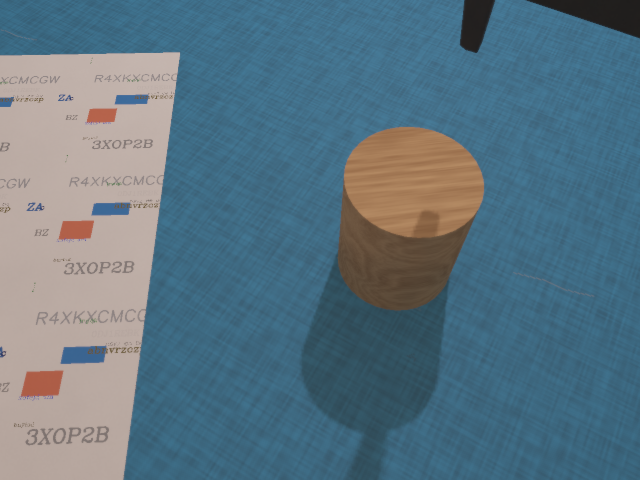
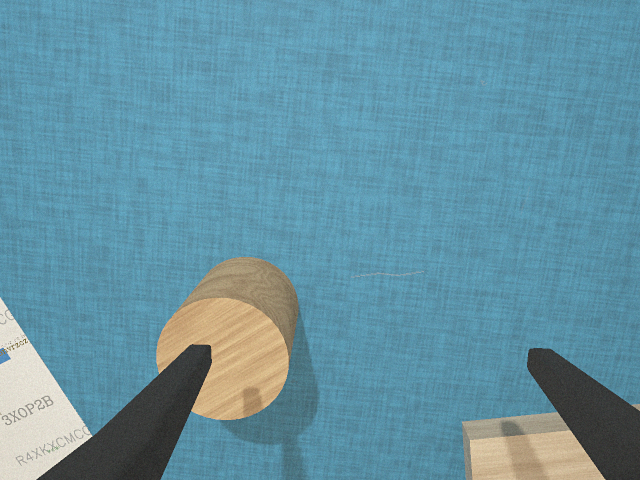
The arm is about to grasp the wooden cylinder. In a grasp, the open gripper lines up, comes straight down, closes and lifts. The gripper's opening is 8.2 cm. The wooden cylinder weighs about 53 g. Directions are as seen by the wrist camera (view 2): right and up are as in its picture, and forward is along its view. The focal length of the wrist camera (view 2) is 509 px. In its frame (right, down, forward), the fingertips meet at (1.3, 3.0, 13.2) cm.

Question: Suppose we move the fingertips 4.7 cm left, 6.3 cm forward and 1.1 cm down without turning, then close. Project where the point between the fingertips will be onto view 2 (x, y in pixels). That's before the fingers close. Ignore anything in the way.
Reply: (229, 347)

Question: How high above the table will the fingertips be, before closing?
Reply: 3.5 cm

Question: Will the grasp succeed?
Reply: Yes.

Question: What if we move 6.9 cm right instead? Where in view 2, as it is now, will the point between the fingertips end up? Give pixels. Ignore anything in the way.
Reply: (635, 356)

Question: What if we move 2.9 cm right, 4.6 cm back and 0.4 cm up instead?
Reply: (567, 397)

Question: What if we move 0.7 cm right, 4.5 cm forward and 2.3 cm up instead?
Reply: (375, 260)

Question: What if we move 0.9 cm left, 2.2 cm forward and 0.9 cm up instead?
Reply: (333, 310)
